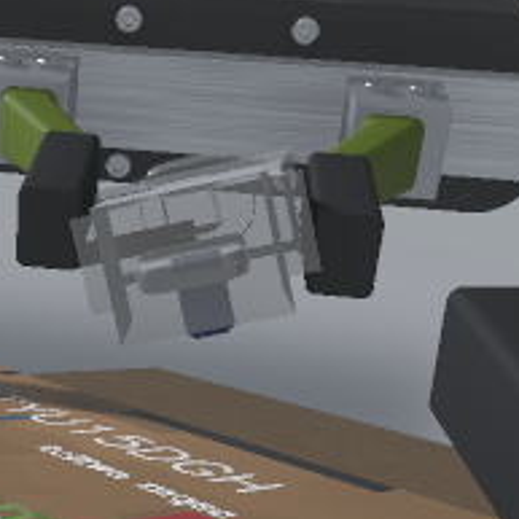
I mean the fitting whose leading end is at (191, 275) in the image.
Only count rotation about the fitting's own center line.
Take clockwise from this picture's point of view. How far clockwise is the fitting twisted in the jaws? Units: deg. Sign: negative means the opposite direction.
-18

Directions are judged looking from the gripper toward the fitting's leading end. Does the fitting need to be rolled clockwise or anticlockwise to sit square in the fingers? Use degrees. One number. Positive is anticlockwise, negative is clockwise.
18

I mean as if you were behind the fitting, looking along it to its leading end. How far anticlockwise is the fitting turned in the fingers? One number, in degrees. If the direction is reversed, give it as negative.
-18
